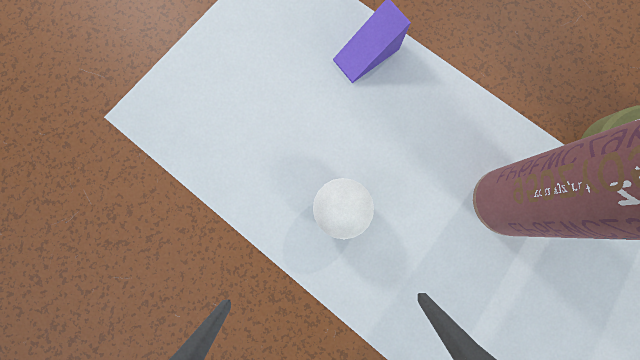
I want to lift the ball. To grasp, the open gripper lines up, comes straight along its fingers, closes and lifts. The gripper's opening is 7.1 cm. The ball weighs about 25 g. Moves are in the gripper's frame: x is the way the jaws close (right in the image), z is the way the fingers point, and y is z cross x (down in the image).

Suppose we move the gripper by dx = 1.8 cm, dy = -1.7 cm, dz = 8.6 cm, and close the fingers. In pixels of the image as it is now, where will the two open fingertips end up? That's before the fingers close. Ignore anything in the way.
(294, 212) and (401, 209)

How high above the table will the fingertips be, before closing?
3.7 cm

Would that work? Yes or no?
No

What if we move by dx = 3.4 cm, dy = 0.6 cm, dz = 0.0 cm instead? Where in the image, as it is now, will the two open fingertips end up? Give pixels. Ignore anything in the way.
(320, 315) and (506, 308)

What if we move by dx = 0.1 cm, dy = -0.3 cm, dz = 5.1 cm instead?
(259, 251) and (388, 246)
